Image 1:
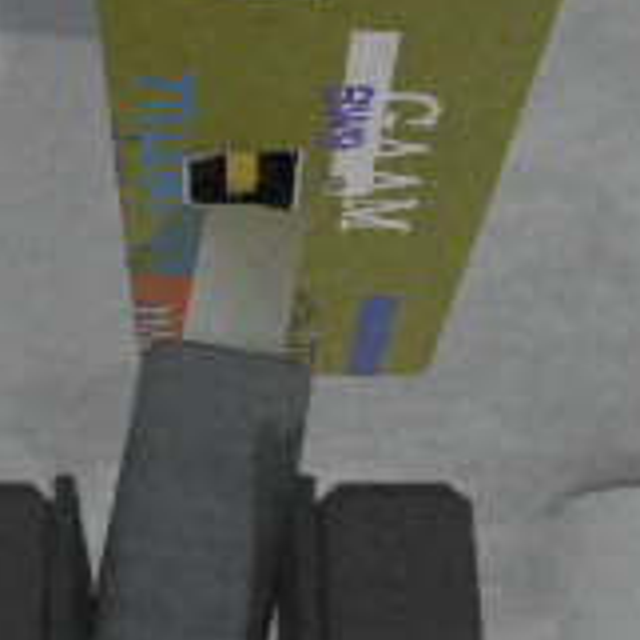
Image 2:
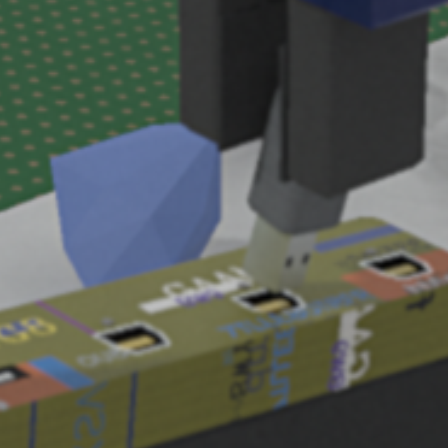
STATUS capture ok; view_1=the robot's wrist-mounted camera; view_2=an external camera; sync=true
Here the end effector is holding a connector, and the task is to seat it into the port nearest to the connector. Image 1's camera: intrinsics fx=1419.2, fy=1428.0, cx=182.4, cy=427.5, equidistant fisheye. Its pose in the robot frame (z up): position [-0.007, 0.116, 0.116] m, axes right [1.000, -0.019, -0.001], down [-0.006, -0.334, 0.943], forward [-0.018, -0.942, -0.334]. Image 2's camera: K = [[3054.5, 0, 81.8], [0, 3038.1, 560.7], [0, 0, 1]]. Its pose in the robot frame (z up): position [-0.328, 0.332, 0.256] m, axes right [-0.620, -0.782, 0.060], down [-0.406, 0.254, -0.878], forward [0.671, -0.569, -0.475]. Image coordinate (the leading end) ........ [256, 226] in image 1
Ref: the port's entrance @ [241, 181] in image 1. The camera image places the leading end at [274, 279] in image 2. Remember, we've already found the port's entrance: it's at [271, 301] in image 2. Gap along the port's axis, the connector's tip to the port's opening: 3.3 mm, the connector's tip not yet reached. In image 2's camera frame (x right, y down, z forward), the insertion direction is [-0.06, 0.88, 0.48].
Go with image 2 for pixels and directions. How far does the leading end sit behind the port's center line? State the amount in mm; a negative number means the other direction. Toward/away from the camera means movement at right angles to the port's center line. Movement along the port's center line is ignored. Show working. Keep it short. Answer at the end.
Image 2: leading end at [274, 279], port at [271, 301]
Image 1: leading end at [256, 226], port at [241, 181]
Let g be the gap along the axis, d the offset away from image 2's camera, and s the offset to the right in image 2
s ≈ 0.1 mm
In image 2 it looks 3.6 mm out along the axis: 0.92 g + 0.39 d = 3.6
In image 1 it looks 1.0 mm across the axis (right is positive): 0.7 d - 0.71 s = 1.0
Solving: g = 3.3 mm, d = 1.5 mm
=> +1.5

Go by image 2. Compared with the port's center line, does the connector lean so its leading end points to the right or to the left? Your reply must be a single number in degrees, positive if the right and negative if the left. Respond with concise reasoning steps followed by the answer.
Leading end at [274, 279]
10 mm back along its center line: [289, 225]
If it were straight, that would be at [280, 220]
The difference has a component of 9.8 px to the right
At about 6.38 px/mm, that's 9.8 / 6.38 = 1.5 mm
Its tail end leans asin(1.5 / 10) = 9° that way, so its leading end points to the left
=> -9

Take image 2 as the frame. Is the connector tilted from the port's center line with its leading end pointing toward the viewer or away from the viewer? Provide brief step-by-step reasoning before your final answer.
If it were straight, the connector would be seen about 67° from end-on
It's seen about 61° from end-on
Its tail end leans 67 - 61 = 6° toward the viewer, so its leading end points away from the viewer
=> Away
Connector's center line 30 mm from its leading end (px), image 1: [182, 621]
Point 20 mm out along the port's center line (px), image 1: [246, 434]
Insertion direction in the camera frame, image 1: [0.00, -0.94, 0.33]
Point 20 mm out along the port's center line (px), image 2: [283, 184]
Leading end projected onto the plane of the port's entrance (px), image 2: [272, 298]
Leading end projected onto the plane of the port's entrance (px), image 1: [255, 188]
